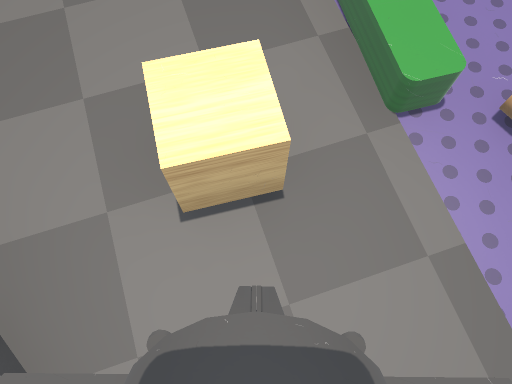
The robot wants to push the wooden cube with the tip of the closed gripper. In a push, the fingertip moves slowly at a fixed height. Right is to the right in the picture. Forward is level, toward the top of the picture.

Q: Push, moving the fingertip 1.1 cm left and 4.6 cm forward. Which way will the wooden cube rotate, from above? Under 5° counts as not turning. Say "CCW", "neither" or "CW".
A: neither

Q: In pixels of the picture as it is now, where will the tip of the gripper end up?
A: (226, 167)

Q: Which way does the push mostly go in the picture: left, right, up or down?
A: up

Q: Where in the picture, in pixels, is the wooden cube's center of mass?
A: (218, 131)
